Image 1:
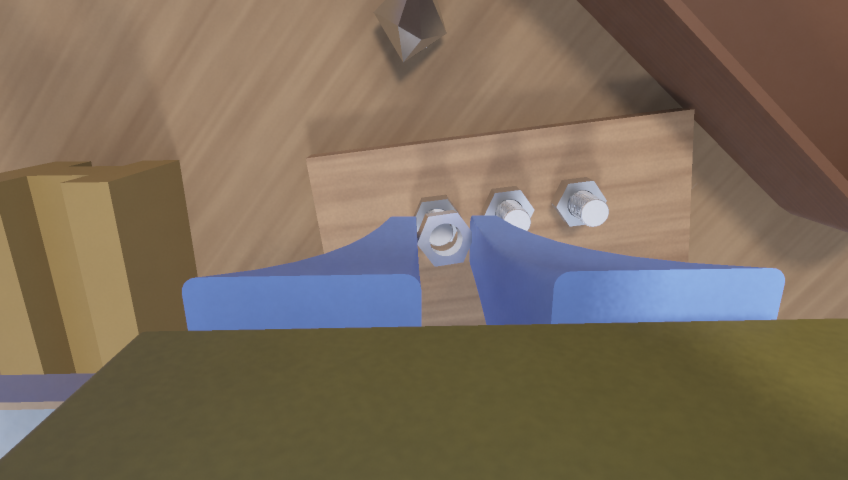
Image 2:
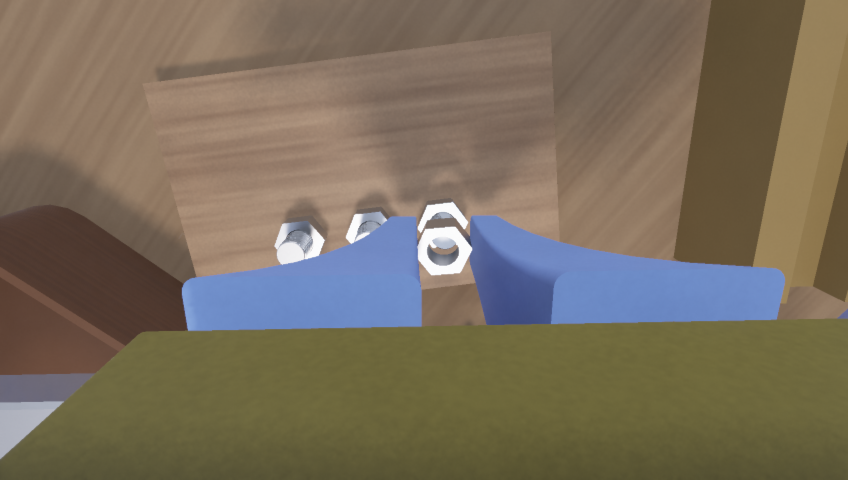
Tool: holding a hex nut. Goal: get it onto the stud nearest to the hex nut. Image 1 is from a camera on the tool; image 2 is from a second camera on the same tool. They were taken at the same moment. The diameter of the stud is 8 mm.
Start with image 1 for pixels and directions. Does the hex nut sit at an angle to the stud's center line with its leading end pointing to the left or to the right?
Left

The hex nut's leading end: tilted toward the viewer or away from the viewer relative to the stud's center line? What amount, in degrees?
Away, 5.9 deg

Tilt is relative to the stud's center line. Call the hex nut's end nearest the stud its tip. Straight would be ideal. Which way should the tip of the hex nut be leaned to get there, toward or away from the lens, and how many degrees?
Toward the lens, 5.9°

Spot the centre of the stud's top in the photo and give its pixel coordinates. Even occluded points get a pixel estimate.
x=439, y=232

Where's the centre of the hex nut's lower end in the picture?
x=442, y=235

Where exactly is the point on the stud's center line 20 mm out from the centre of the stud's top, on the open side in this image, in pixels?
x=443, y=256

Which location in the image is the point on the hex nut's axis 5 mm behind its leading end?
x=444, y=238

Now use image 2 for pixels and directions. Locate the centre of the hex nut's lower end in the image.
x=443, y=240

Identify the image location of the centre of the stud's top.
x=445, y=236

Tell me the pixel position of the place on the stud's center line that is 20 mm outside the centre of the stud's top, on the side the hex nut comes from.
x=450, y=260

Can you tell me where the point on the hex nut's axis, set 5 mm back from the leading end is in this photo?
x=443, y=248

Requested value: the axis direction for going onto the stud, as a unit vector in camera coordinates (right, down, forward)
[-0.03, -0.30, 0.95]

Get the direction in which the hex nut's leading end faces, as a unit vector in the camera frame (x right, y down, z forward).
[0.06, -0.41, 0.91]

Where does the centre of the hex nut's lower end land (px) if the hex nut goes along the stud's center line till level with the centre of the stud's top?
x=442, y=236

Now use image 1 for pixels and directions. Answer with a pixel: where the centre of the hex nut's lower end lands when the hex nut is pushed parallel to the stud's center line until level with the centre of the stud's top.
x=441, y=231

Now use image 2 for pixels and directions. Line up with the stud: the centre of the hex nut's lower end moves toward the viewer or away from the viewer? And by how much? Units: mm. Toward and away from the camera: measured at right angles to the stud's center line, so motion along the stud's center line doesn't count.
0 mm

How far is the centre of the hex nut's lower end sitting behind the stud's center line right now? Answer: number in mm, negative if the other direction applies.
0
